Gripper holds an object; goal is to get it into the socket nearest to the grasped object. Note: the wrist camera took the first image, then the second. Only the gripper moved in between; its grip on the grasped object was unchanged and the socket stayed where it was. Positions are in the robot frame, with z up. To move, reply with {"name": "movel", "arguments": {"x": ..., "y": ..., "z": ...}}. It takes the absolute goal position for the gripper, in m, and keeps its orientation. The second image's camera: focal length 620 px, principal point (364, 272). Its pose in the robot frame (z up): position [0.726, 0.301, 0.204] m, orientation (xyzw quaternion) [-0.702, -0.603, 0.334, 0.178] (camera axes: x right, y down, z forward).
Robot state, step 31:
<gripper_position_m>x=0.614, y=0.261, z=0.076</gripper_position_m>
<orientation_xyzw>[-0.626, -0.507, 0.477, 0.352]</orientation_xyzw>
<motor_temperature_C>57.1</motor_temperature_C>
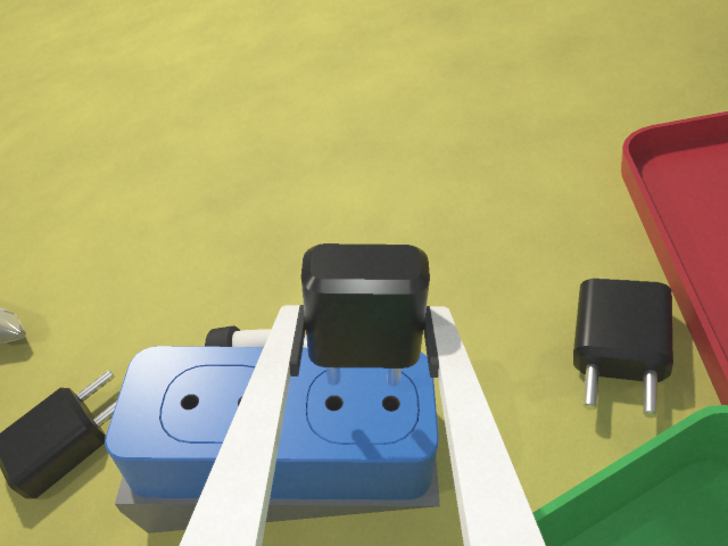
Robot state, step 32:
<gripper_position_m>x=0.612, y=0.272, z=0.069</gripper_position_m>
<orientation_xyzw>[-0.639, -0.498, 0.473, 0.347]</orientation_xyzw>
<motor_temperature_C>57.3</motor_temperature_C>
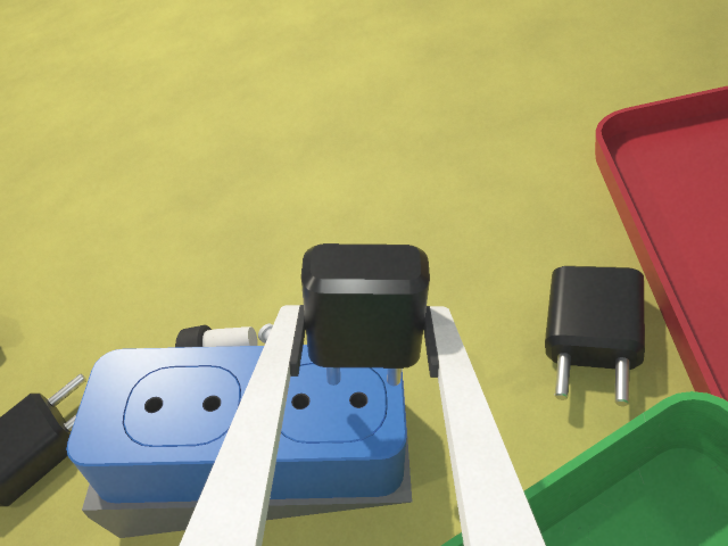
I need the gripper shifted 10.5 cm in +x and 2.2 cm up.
{"name": "movel", "arguments": {"x": 0.717, "y": 0.272, "z": 0.091}}
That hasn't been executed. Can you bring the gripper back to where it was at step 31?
{"name": "movel", "arguments": {"x": 0.614, "y": 0.261, "z": 0.076}}
